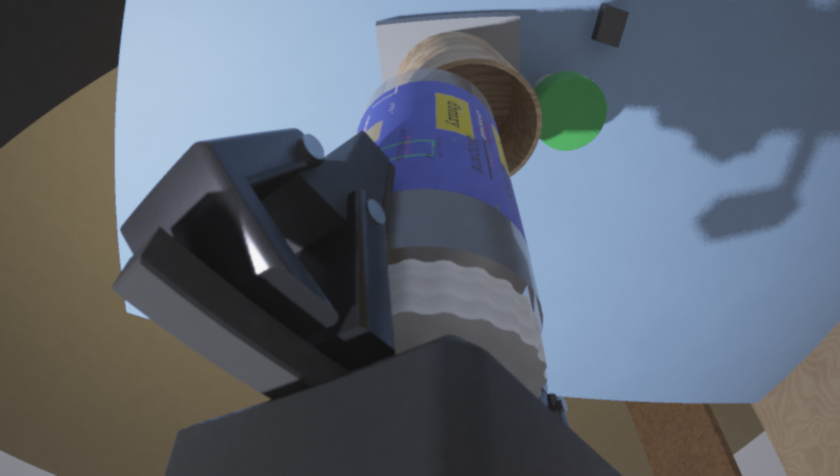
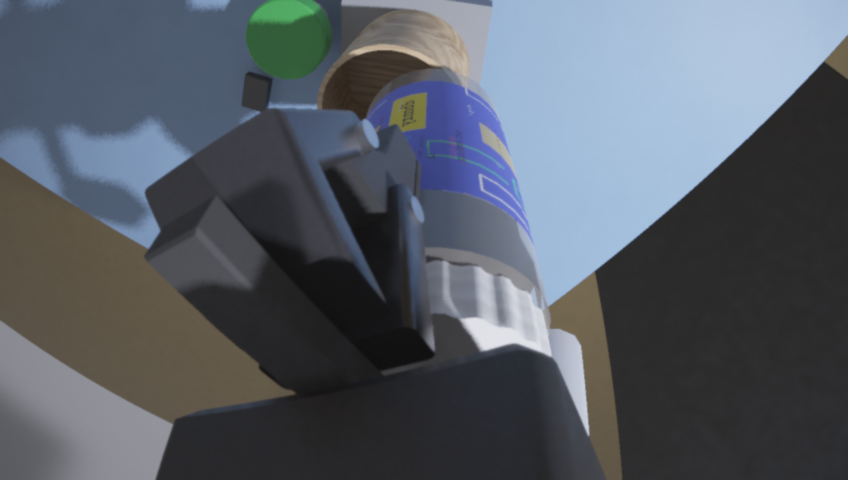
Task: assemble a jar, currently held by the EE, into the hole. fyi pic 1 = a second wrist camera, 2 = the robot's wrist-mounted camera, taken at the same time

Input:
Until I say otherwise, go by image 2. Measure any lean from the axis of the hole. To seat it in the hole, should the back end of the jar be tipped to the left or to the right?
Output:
left

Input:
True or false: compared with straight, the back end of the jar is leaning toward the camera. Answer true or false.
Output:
true

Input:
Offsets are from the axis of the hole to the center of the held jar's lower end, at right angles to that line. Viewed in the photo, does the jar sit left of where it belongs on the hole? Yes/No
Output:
No

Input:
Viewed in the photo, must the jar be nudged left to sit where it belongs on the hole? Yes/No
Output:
Yes
